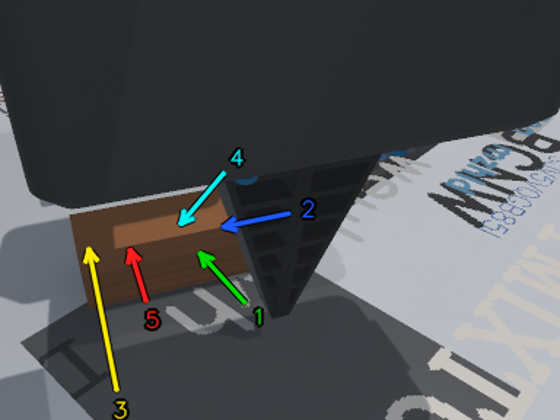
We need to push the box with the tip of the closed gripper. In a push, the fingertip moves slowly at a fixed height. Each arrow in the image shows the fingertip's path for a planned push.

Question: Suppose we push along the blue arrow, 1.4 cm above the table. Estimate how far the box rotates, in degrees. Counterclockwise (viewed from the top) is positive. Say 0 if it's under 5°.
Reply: 0
